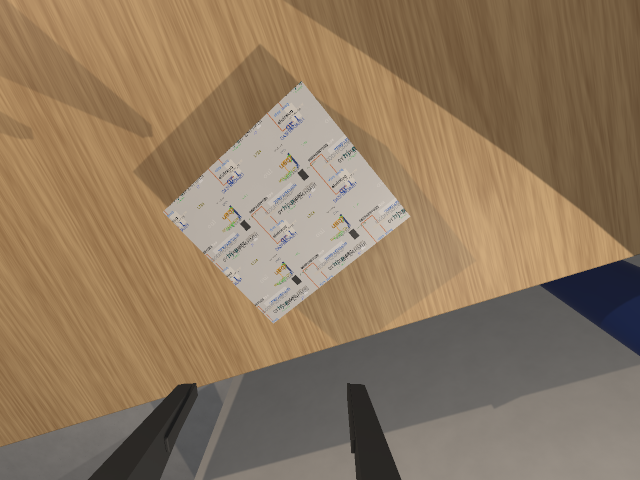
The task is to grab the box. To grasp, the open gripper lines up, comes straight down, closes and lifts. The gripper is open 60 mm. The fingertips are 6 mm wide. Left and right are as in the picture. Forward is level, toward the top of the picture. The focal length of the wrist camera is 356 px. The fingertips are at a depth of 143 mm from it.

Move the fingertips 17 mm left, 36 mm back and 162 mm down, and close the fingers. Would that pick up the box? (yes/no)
no

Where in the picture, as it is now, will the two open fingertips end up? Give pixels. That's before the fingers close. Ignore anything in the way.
(247, 295) and (316, 295)

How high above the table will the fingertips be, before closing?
28 mm
